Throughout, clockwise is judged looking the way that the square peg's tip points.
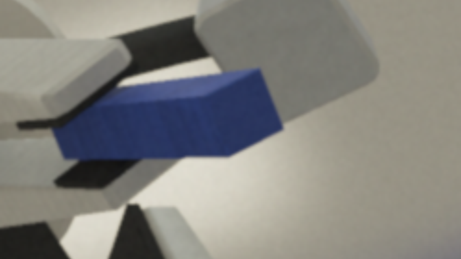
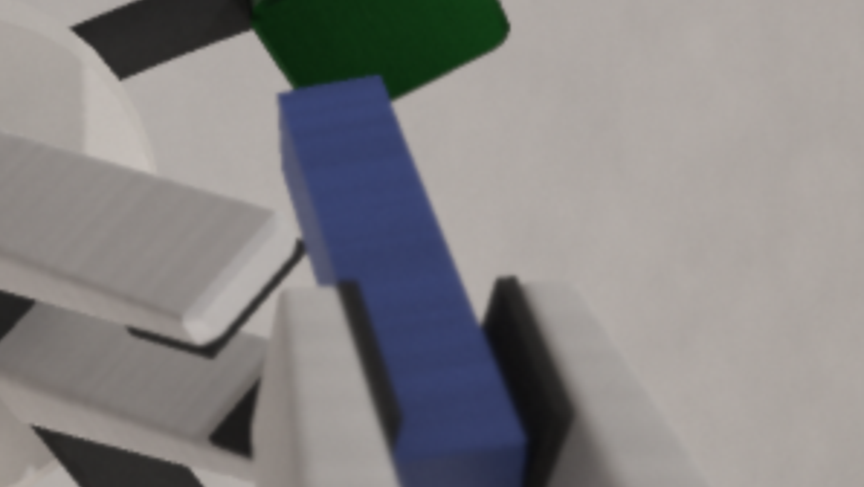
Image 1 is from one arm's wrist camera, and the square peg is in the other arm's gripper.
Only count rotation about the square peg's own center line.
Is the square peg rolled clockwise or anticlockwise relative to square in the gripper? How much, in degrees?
anticlockwise, 11 deg
